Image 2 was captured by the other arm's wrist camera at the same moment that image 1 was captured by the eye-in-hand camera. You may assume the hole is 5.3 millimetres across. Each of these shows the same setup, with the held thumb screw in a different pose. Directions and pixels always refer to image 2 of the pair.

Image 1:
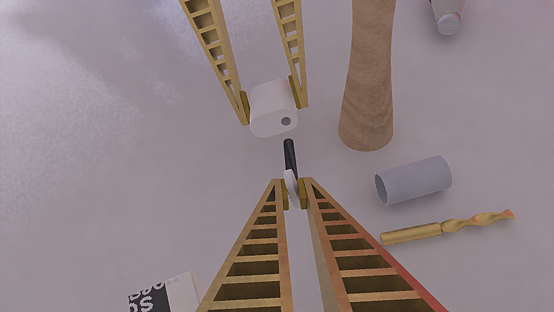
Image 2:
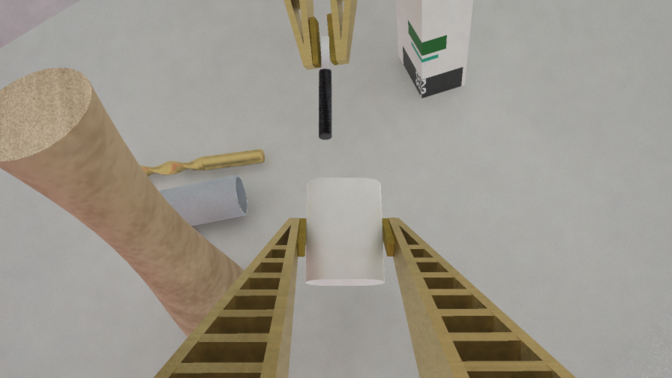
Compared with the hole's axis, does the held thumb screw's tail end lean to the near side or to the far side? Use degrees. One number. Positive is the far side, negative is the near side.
0

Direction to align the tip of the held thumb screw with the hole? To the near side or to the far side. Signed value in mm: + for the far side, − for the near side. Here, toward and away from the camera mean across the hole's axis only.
0

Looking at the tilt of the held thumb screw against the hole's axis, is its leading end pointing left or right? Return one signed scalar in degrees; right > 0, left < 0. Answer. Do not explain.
0

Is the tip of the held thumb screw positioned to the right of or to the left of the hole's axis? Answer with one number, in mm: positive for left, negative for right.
0
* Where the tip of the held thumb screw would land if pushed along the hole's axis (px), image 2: [325, 185]

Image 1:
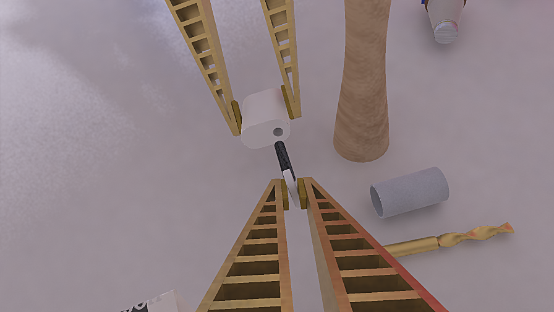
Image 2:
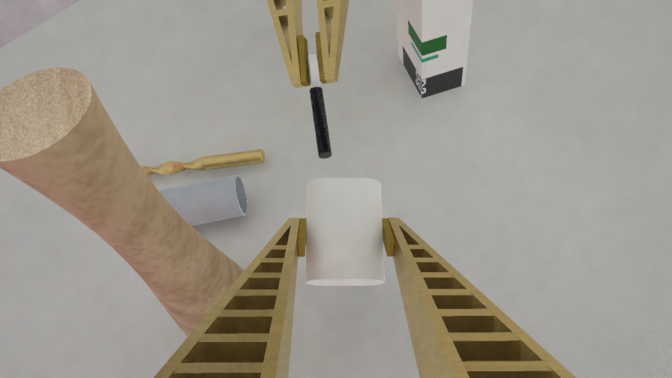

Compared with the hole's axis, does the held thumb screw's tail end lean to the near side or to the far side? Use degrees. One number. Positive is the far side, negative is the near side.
1

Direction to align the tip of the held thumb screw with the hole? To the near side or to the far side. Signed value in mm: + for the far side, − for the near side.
0

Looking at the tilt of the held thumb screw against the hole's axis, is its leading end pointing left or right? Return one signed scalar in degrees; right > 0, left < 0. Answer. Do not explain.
7

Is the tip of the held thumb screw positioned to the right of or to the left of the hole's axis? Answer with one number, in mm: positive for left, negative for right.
0
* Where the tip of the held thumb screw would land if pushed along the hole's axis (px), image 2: [325, 185]

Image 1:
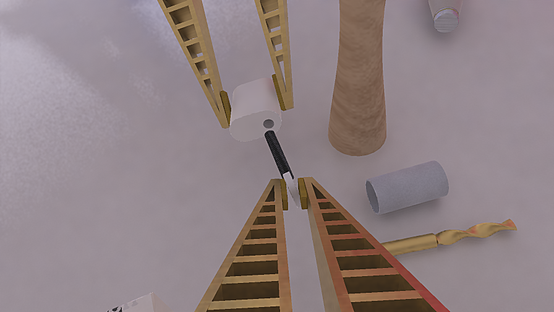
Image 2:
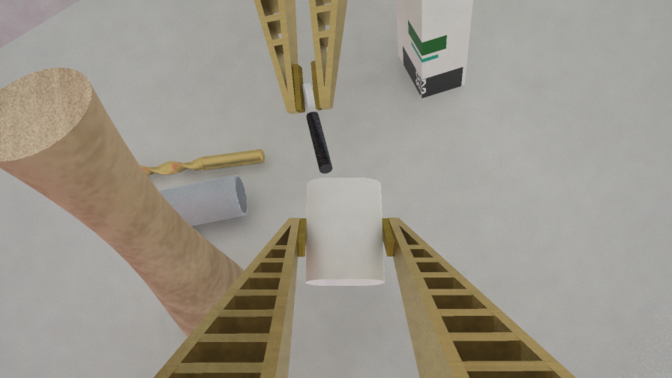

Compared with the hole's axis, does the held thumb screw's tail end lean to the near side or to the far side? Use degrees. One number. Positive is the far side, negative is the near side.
17

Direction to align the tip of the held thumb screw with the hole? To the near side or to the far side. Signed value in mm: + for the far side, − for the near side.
-1

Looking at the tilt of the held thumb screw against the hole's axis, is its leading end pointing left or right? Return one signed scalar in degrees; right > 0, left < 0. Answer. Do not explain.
11

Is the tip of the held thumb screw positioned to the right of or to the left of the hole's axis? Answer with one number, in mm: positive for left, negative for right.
0
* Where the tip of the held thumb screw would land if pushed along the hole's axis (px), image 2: [326, 186]
